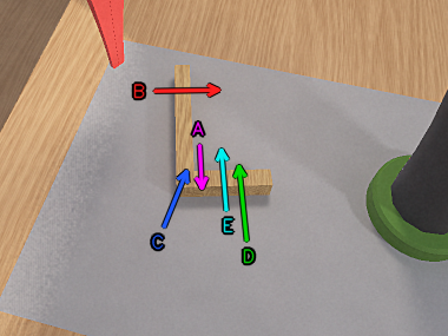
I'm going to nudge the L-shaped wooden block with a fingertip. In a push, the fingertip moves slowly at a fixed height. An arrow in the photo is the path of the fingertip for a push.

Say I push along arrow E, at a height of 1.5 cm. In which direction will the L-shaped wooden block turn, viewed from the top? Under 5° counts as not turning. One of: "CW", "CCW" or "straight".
CCW
